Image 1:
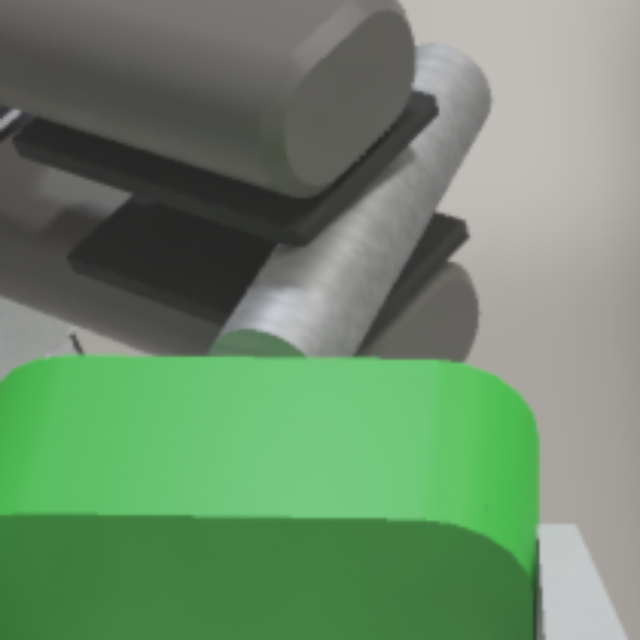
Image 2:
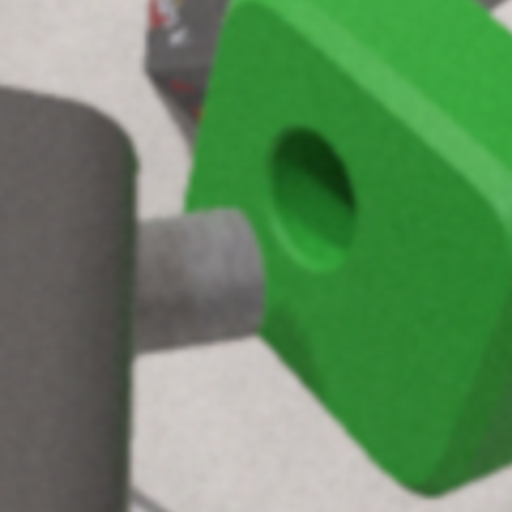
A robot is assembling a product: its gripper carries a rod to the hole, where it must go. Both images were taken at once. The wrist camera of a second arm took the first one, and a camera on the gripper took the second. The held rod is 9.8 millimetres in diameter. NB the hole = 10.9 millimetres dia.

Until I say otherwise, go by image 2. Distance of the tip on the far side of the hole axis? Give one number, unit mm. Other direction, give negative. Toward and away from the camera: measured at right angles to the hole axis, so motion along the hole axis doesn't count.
-4
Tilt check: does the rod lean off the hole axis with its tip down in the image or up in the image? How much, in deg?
8 degrees down
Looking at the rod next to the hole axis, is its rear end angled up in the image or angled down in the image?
Up
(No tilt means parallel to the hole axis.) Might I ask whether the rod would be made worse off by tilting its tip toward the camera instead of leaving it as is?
Yes
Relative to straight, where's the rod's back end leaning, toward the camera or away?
It's leaning away from the camera.
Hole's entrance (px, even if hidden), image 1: (322, 483)
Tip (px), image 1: (266, 380)
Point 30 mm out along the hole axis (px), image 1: (358, 222)
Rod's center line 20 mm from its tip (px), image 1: (354, 234)
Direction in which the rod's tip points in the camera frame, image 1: [-0.29, 0.71, -0.64]
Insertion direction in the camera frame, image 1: [-0.04, 0.78, -0.62]
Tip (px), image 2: (238, 273)
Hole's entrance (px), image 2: (307, 198)
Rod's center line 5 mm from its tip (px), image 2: (175, 282)
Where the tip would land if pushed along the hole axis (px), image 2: (349, 240)
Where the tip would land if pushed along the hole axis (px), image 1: (248, 482)
